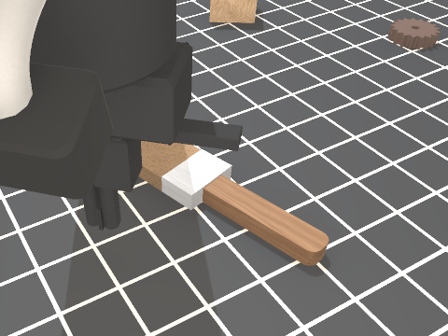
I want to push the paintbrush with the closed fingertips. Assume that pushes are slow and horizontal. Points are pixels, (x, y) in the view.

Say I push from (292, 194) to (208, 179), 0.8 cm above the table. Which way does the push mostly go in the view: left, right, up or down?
left

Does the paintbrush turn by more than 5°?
No
